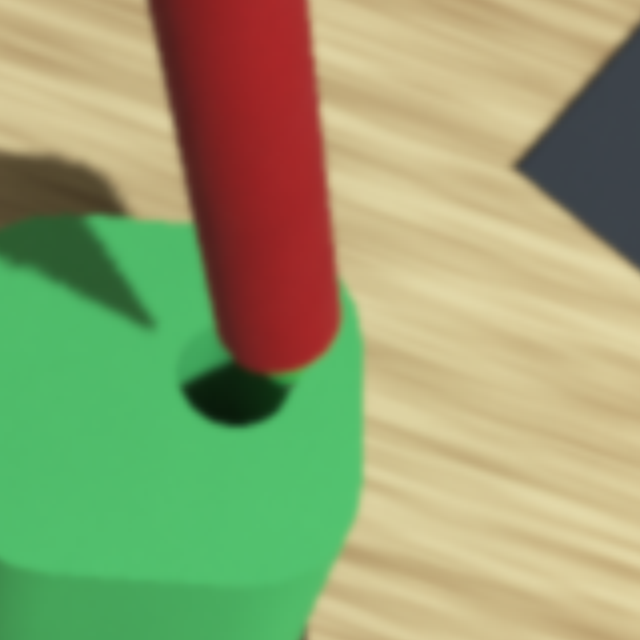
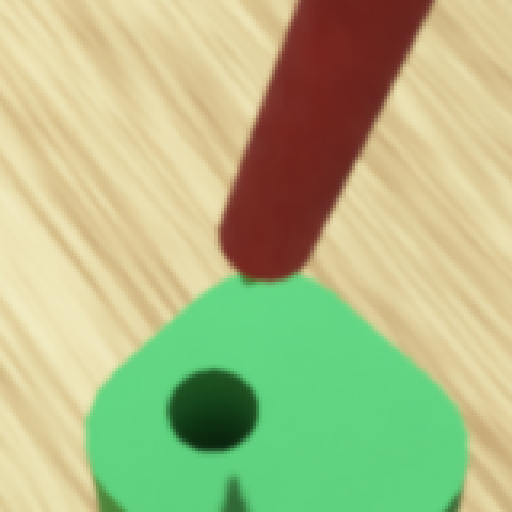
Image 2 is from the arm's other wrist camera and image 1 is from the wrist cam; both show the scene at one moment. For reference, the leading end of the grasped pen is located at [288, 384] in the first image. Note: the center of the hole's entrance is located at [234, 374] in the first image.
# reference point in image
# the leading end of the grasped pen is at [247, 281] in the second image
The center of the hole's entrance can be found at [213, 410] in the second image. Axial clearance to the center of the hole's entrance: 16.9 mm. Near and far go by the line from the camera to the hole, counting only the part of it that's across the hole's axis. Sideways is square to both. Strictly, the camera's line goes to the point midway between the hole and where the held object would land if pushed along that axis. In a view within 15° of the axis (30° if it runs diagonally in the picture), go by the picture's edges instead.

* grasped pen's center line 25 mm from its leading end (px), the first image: [267, 254]
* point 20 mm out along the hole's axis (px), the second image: [206, 333]
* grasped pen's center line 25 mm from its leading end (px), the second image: [283, 195]
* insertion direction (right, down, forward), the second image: [0.00, 0.41, 0.91]
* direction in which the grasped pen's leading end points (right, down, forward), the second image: [-0.16, 0.29, 0.94]
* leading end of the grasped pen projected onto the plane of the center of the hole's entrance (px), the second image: [250, 349]
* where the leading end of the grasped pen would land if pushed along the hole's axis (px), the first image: [260, 461]

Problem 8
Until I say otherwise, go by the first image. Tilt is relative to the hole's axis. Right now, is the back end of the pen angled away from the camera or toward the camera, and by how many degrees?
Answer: Toward the camera, 4 degrees

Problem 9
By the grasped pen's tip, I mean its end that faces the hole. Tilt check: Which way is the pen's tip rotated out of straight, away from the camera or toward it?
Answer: The tip is rotated 4° away from the camera.

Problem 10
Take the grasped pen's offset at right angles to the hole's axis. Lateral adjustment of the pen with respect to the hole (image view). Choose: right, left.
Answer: Left

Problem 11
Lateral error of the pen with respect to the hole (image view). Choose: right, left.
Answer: Right

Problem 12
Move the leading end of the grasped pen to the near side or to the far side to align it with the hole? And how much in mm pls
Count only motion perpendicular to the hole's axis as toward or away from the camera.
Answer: far side, 7.4 mm

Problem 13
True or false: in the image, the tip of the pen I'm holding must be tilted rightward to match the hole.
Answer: False

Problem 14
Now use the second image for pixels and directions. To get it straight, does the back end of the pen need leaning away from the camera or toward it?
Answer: Away from the camera

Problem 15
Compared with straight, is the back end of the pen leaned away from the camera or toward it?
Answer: Toward the camera
